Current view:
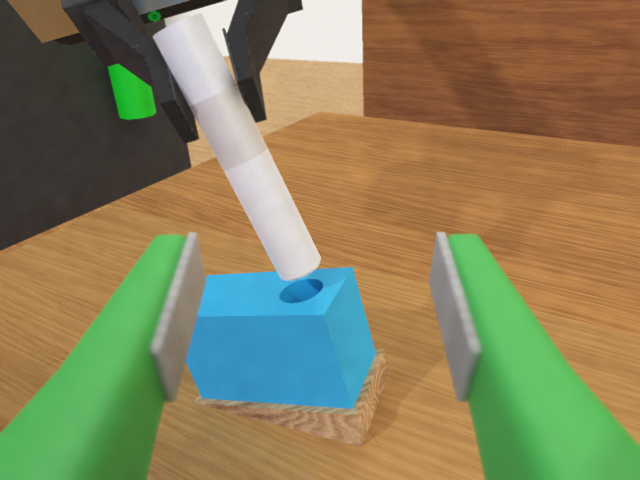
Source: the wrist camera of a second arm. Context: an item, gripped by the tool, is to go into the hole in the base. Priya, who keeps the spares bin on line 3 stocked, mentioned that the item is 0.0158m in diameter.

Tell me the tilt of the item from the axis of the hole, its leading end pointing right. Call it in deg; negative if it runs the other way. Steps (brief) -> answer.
Leading end at (301, 269)
50 mm back along its center line: (234, 138)
If it were straight, that would be at (257, 130)
The difference has a component of 24.3 px left
At about 3.2 px/mm, that's 24.3 / 3.2 = 7.6 mm
Its back end leans asin(7.6 / 50) = 9° that way, so its leading end points right
Answer: 9
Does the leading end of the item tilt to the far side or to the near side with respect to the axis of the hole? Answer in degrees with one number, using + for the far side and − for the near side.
-3
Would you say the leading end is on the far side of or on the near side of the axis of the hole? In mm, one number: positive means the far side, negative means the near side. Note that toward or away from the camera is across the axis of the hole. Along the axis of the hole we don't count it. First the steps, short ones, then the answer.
Leading end at (301, 269), hole at (301, 290)
Gap along the axis ≈ 9.3 mm
Pushed straight in, it lands at (308, 291)
Its miss has a component of 3.5 px to the near side
Scale that way ≈ 1.3 px/mm
Offset = 3.5 / 1.3 = 2.7 mm
Answer: -2.7
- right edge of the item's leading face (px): (319, 260)
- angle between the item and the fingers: 44°
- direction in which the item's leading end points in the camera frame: [0.41, 0.84, 0.35]
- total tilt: 9°
